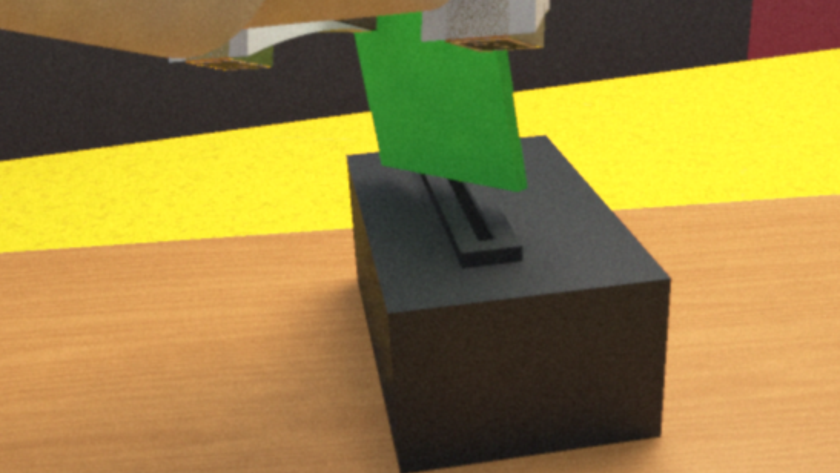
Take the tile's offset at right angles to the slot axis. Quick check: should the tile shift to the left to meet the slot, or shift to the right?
It should shift to the right.

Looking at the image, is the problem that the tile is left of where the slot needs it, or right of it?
It's left of it.

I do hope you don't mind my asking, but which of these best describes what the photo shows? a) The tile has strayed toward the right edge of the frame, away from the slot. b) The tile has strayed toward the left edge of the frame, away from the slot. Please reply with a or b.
b

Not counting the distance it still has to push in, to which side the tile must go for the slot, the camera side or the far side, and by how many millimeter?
To the camera side, 4.7 mm.

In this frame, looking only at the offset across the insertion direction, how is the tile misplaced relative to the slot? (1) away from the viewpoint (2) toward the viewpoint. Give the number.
1

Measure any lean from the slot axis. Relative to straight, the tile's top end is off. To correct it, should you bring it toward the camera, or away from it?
toward

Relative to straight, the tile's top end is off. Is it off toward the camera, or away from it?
away

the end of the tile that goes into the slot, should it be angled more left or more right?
left
